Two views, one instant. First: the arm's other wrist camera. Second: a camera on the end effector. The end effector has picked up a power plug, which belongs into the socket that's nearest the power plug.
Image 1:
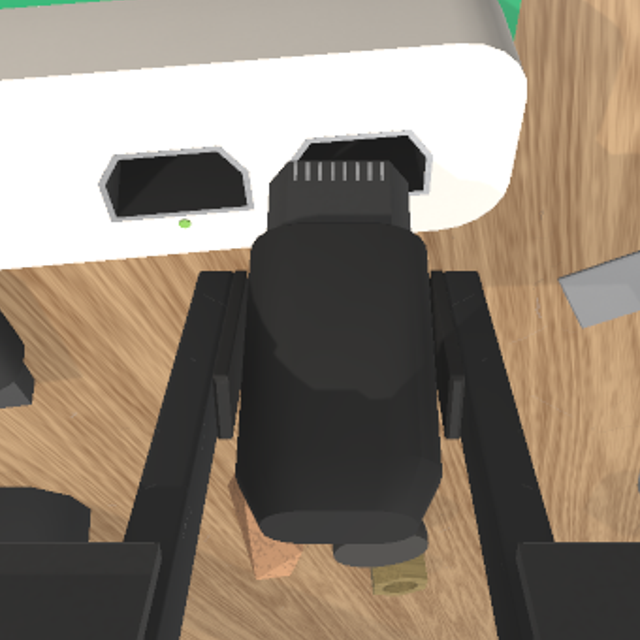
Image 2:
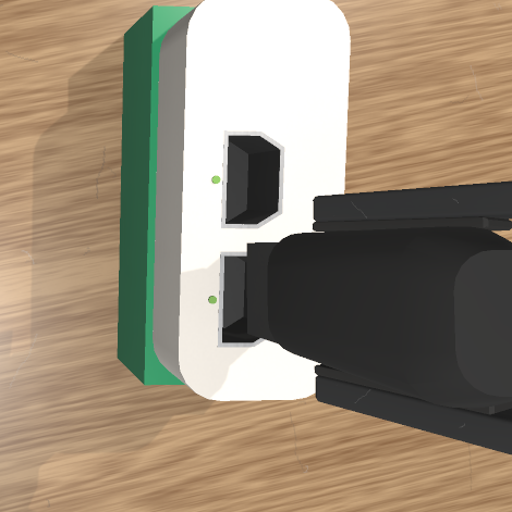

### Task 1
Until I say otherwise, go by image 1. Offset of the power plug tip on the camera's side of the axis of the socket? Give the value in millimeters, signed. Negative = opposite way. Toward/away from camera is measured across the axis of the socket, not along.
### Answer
+2.7
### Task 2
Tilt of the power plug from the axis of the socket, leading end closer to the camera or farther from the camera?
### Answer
closer
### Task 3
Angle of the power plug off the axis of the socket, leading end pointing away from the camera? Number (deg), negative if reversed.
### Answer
-3
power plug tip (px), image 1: [338, 186]
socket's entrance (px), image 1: [359, 168]
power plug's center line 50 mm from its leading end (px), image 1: [338, 508]
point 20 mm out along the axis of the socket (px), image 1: [374, 267]
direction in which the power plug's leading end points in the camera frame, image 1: [0.00, -0.83, 0.55]
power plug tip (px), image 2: [273, 288]
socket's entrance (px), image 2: [249, 299]
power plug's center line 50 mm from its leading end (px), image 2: [488, 320]
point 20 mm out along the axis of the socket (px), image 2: [306, 319]
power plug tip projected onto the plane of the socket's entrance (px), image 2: [259, 284]
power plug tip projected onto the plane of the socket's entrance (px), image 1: [335, 160]
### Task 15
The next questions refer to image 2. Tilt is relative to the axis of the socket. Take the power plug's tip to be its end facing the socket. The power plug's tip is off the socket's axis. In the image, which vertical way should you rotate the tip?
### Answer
Up
